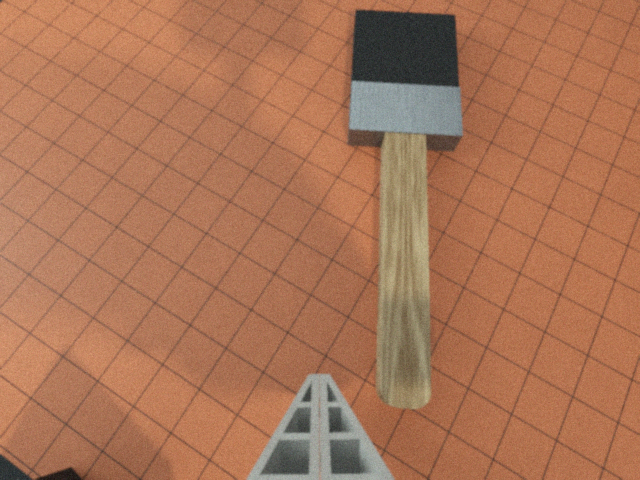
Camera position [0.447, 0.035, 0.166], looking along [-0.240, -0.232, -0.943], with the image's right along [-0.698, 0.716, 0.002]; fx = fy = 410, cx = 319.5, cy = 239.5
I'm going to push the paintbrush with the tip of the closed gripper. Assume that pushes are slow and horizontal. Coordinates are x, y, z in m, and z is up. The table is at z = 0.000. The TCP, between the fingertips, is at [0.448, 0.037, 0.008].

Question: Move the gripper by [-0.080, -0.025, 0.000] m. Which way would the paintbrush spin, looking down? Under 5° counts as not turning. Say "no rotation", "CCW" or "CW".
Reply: CCW
